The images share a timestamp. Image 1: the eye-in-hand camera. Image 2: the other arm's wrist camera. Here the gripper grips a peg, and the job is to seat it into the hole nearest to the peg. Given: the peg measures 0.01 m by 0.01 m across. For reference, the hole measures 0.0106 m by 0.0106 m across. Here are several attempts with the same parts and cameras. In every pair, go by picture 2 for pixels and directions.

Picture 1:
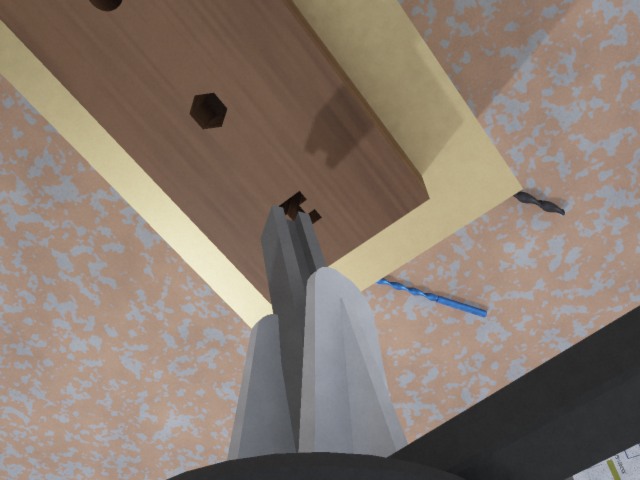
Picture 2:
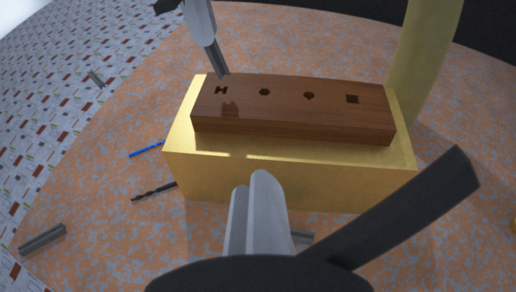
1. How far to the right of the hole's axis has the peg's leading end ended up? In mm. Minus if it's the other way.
+3.8
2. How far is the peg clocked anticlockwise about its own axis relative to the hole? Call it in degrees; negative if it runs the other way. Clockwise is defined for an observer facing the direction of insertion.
+32
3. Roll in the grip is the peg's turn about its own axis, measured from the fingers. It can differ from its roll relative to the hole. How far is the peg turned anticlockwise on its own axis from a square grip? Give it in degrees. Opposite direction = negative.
+22
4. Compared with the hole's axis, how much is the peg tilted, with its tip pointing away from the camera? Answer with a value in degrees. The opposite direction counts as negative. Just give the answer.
+4
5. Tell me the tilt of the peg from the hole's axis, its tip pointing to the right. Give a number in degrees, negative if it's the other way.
+13
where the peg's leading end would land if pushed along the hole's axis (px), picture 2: x=225, y=91

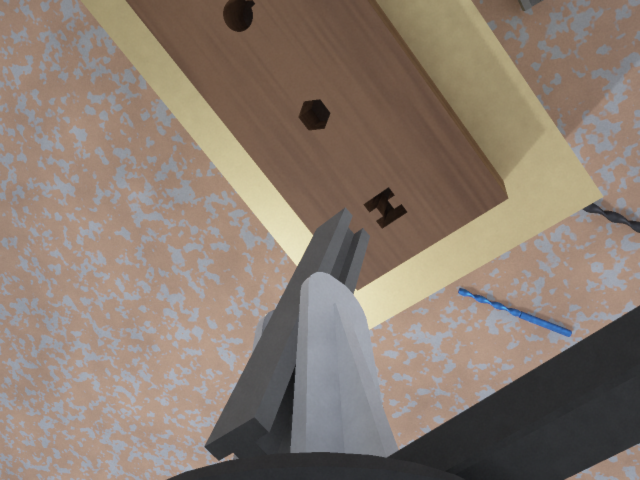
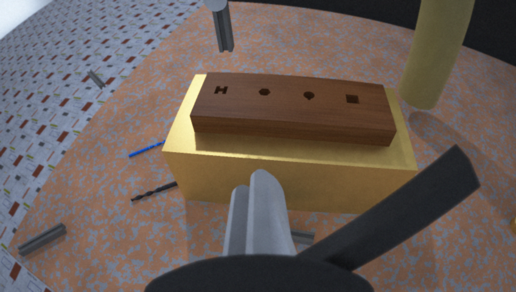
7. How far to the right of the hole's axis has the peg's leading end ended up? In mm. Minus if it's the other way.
+9.2
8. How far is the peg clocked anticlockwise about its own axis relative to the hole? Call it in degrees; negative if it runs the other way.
+2
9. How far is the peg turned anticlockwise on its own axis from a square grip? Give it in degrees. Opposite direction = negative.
-5
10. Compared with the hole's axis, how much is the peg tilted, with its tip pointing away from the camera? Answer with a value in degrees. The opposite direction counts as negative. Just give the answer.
-1
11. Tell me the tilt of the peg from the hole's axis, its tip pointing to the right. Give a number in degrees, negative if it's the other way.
+3
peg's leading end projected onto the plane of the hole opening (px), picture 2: x=231, y=89

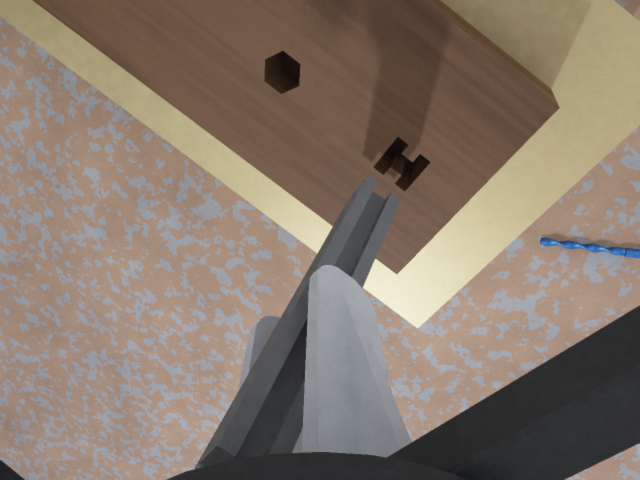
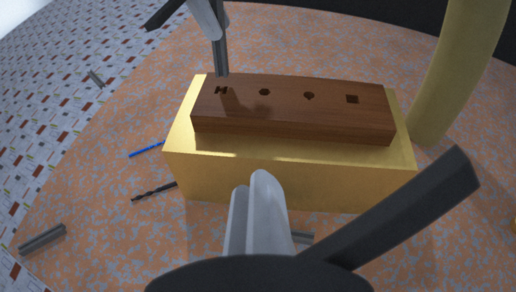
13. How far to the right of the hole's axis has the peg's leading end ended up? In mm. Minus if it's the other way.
+3.1
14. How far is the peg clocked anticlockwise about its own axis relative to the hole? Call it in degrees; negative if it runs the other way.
+2
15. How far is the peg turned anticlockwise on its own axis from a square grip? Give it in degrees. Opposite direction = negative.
+11
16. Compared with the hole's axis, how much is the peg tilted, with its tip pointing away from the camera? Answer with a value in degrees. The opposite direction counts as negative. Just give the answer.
-10
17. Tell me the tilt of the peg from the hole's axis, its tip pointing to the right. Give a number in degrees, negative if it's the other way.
-1
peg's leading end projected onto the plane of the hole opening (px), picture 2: x=223, y=84
